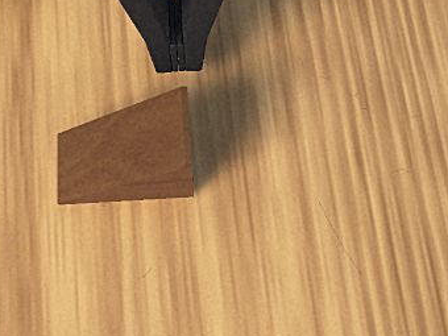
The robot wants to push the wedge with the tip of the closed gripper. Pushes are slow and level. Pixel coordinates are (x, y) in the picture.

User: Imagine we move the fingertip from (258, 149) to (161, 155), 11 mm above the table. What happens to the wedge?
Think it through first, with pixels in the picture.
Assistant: In the picture, it goes mostly left.
The center of mass is at (140, 154).
The push's line passes through the center of mass.
Pushing left, through the center of mass, slides it with almost no turn.
Answer: It slides along with almost no turn.
